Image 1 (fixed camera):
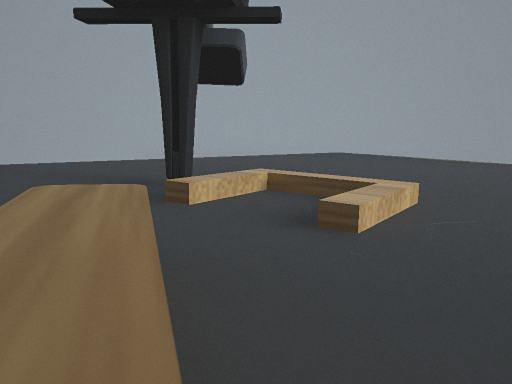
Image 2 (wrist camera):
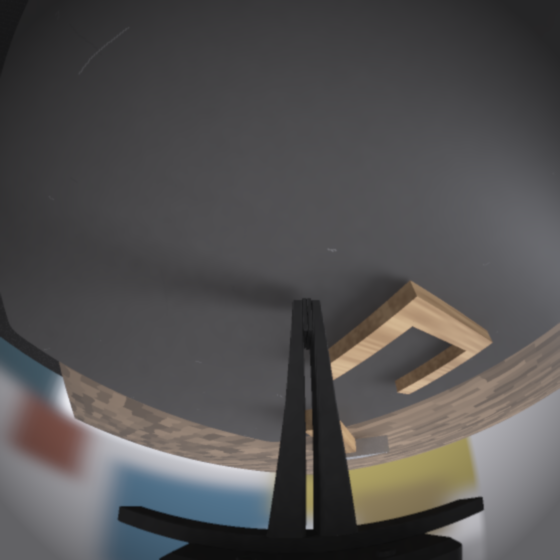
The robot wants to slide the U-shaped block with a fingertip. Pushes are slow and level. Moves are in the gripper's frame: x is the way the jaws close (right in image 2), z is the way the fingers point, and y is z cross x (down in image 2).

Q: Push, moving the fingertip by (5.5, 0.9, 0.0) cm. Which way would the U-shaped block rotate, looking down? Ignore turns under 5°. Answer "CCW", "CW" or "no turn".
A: CW
